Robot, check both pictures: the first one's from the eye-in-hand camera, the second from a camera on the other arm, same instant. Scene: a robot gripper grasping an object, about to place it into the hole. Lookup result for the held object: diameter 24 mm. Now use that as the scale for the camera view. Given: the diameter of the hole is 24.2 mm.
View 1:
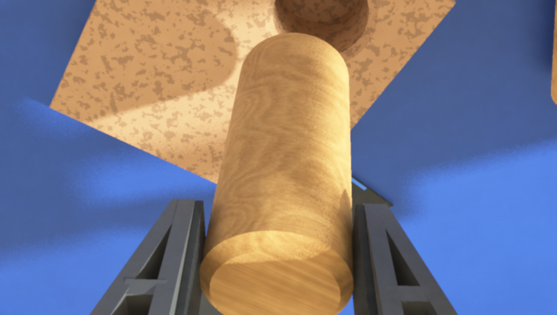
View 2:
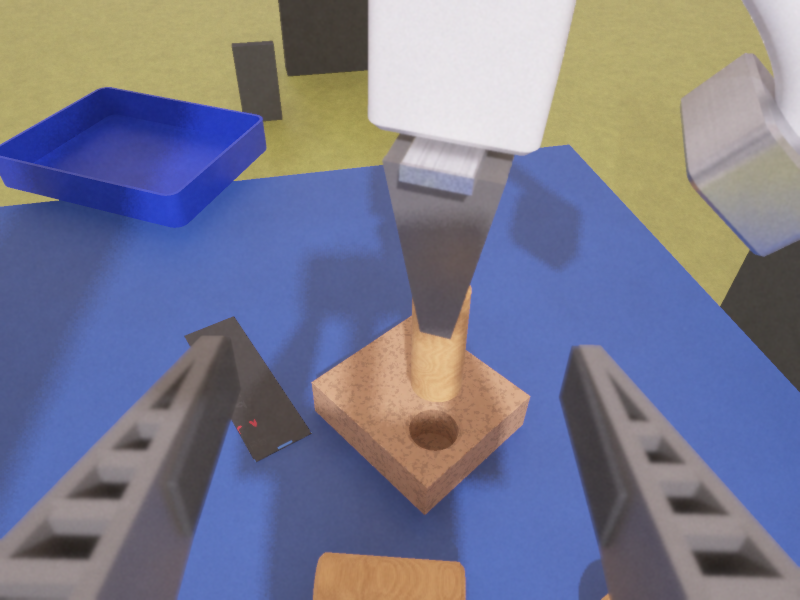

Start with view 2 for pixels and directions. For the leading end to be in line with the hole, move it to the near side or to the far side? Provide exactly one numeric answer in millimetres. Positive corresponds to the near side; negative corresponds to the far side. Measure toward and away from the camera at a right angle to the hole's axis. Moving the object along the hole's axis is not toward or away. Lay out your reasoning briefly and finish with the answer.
View 2: leading end at [436, 385], hole at [434, 427]
View 1: leading end at [294, 75], hole at [320, 18]
Let g be the gap along the axis, d the offset away from view 2's camera, and s the offset to the right in view 2
s ≈ -0.9 mm
In view 2 it looks 19.3 mm out along the axis: 0.58 g + 0.81 d = 19.3
In view 1 it looks -6.0 mm across the axis (right is positive): -1.0 d - 0.1 s = -6.0
Solving: g = 24.8 mm, d = 6.1 mm
Answer: 6.1
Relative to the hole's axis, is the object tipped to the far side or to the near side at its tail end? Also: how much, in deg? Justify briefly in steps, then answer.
If it were straight, the object would be seen about 40° from end-on
It's seen about 41° from end-on
Its tail end leans 41 - 40 = 1° to the far side, so its leading end points to the near side
Answer: far side, 1 deg
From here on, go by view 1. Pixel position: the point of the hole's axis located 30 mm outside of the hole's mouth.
[321, 82]
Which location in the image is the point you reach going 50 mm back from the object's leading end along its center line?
[279, 243]
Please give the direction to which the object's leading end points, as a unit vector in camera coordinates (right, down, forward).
[0.07, -0.64, 0.76]
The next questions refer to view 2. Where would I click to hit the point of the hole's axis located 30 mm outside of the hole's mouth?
[437, 387]
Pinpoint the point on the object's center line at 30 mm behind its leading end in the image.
[438, 339]
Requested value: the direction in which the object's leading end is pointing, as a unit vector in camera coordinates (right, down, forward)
[0.00, 0.76, 0.65]
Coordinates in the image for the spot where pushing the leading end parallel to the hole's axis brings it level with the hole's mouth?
[433, 416]
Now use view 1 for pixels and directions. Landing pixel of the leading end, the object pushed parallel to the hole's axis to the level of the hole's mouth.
[296, 24]
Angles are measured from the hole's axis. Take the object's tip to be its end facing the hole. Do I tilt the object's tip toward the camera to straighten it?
No.
